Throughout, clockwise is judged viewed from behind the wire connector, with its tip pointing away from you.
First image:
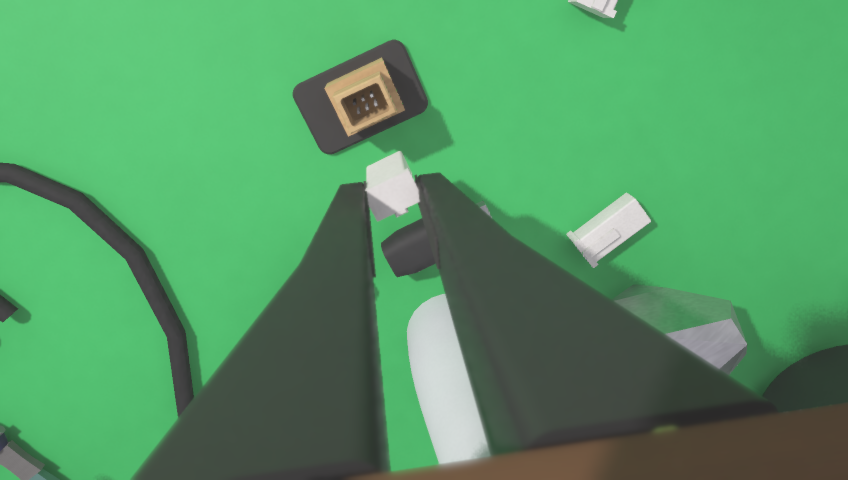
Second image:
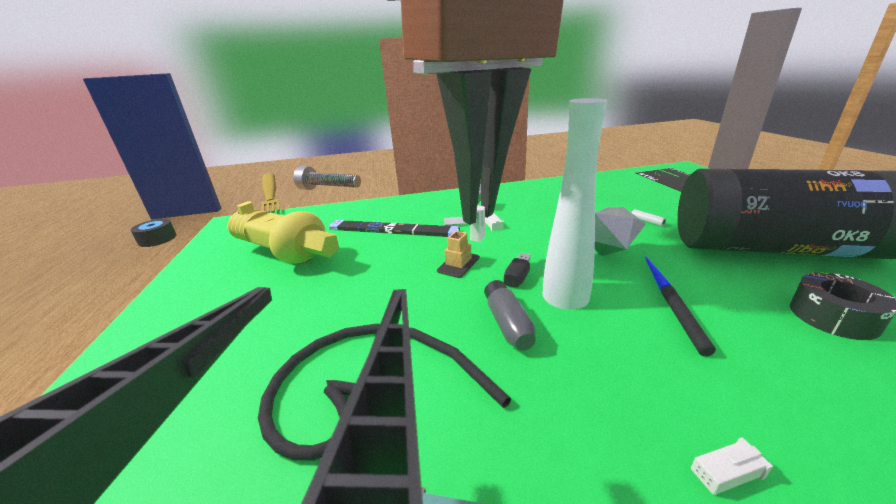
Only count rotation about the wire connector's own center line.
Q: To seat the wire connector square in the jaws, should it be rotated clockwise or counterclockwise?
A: Clockwise

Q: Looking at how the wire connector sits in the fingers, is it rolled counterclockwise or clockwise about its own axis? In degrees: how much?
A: 20° counterclockwise
